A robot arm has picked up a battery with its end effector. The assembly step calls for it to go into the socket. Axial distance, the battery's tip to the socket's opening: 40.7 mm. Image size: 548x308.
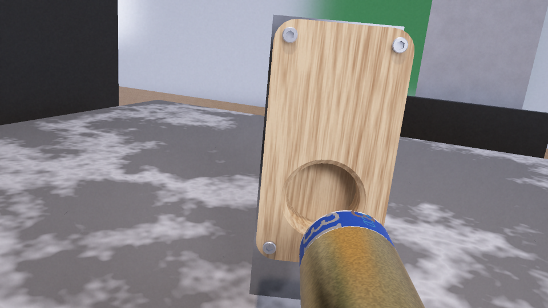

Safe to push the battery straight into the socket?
Not yet. Move the battery 3 mm left. Then slide it straight in.
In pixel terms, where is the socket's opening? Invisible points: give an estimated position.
[323, 200]
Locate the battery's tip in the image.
[345, 252]
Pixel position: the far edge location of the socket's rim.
[330, 233]
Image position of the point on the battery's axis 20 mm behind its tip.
[355, 294]
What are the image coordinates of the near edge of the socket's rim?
[315, 165]
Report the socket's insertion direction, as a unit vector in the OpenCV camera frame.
[0.05, -0.26, 0.97]
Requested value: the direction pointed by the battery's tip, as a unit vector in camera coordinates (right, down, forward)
[0.05, -0.26, 0.96]
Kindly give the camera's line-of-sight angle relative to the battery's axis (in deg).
29 degrees
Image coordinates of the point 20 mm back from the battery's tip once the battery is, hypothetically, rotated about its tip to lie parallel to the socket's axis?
[355, 294]
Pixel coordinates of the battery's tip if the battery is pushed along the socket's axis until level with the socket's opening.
[332, 199]
